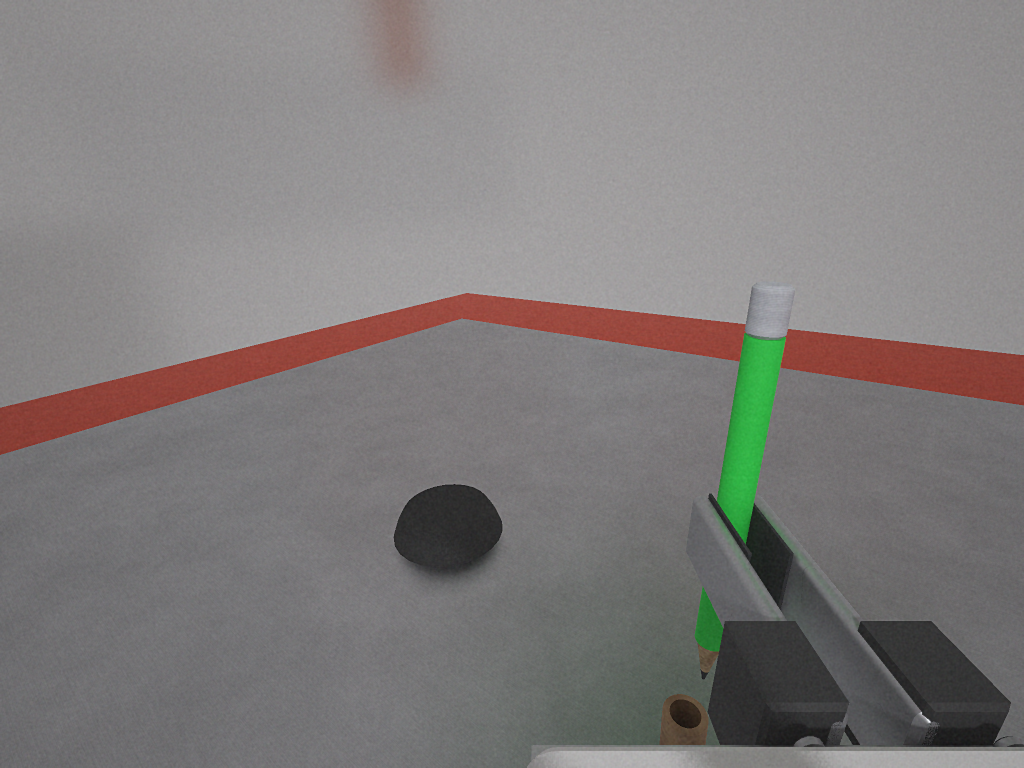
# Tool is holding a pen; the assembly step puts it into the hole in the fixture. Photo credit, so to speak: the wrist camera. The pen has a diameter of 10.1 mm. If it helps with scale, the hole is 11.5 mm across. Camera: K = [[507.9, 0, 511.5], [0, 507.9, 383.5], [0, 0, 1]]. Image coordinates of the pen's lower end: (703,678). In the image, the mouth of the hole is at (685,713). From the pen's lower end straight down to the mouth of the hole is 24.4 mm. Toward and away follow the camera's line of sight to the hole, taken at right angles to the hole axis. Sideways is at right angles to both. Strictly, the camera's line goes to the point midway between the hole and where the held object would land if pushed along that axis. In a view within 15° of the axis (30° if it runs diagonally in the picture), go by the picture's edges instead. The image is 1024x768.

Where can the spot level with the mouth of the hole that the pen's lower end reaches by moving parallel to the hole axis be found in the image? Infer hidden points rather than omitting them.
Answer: (697,726)
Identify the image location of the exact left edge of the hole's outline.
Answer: (669,708)
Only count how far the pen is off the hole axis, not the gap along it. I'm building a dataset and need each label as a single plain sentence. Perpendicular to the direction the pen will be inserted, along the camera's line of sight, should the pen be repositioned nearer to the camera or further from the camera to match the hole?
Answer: It should be repositioned further from the camera.
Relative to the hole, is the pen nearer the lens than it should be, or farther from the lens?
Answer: Nearer
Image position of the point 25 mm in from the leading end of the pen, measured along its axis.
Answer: (713,623)
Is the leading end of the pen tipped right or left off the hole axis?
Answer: Left
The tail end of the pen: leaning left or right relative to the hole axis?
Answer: Right
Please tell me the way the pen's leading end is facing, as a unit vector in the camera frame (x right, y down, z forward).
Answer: [0.00, 0.94, 0.35]
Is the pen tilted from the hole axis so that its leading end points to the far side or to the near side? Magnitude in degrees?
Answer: 1° to the near side
